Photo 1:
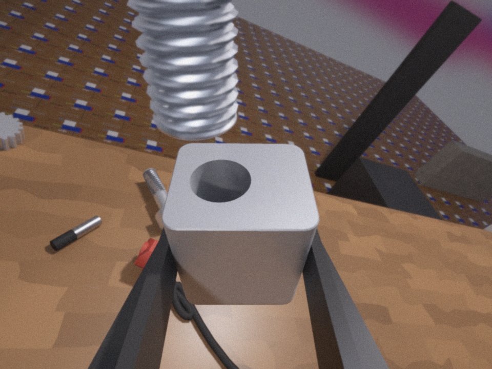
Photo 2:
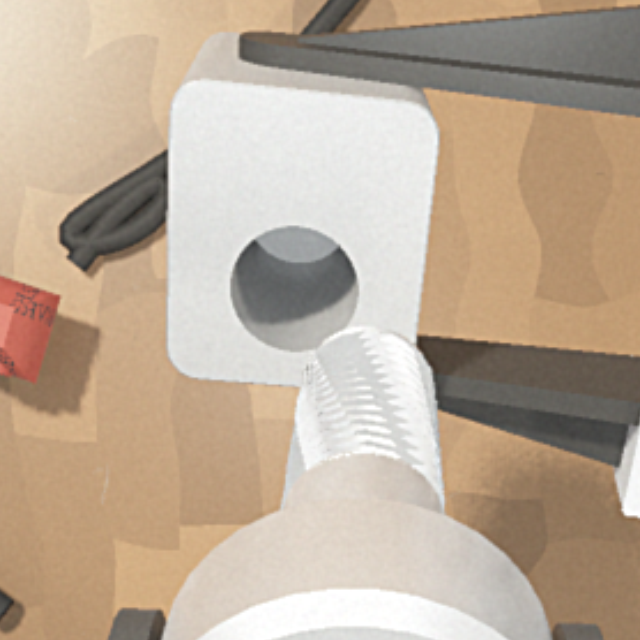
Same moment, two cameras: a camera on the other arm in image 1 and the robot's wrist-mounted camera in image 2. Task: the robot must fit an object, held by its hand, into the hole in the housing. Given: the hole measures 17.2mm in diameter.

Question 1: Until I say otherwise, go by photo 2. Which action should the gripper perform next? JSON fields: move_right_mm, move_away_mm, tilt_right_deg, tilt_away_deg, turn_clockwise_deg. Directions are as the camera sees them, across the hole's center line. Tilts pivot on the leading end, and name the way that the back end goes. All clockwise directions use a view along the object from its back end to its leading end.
{"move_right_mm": -8.9, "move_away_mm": -3.8, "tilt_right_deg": 3, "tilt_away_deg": 0, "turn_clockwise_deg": 0}
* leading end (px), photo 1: (196, 119)
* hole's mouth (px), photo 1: (220, 179)
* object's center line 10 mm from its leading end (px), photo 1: (190, 66)
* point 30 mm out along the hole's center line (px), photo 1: (214, 73)
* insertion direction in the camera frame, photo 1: [-0.02, 0.70, 0.71]
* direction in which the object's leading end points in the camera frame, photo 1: [-0.02, 0.74, 0.68]
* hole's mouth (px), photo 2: (294, 290)
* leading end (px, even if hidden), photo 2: (367, 387)
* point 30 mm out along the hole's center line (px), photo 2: (290, 372)
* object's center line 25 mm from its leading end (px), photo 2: (364, 478)
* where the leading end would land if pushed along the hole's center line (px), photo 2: (361, 317)
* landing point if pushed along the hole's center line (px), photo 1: (207, 204)
